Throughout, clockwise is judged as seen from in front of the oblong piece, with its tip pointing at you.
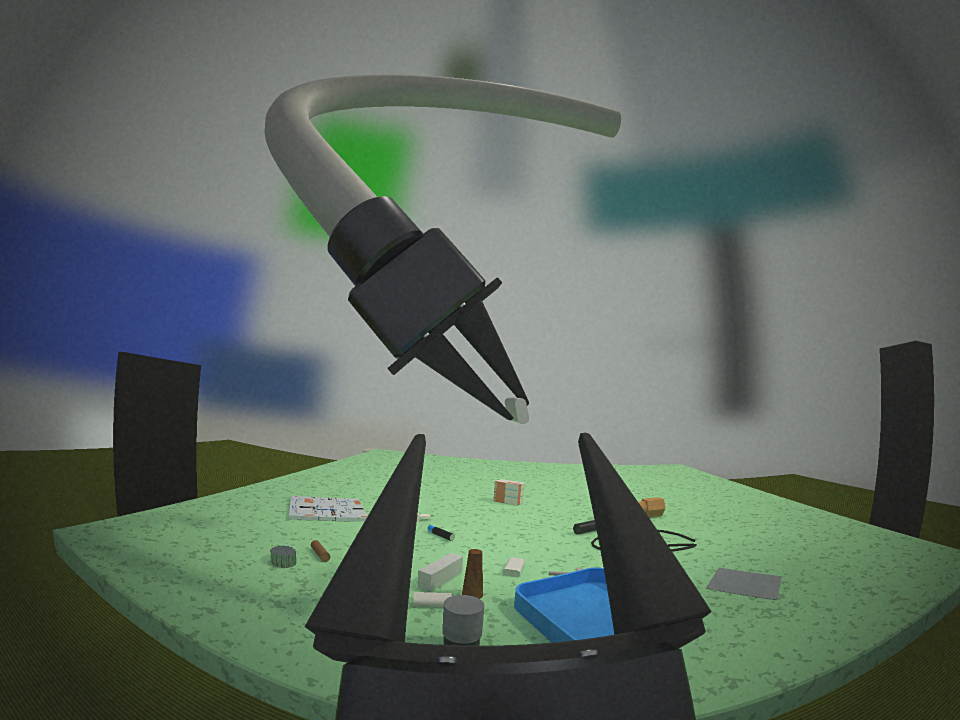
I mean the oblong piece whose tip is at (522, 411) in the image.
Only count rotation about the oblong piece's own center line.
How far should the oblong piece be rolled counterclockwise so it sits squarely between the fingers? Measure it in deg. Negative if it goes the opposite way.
29
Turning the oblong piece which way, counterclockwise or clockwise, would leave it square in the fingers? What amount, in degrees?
29° counterclockwise
